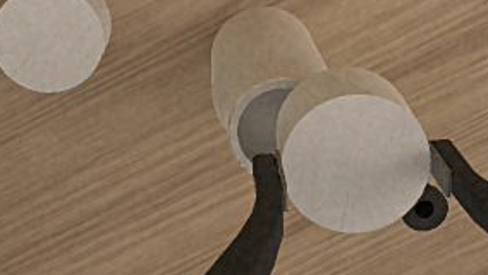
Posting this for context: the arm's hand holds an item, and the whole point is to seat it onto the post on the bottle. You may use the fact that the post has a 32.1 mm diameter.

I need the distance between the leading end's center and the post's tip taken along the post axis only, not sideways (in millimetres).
3 mm
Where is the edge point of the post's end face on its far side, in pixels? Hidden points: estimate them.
(299, 176)
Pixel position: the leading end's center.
(343, 130)
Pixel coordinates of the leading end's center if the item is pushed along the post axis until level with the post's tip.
(340, 125)
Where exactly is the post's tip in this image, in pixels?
(282, 131)
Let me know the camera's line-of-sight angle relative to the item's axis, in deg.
28°
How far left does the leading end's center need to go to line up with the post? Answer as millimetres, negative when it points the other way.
17
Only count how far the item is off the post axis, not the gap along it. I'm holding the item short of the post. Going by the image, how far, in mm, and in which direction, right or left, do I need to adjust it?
17 mm, left
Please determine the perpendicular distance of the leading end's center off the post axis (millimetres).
17 mm
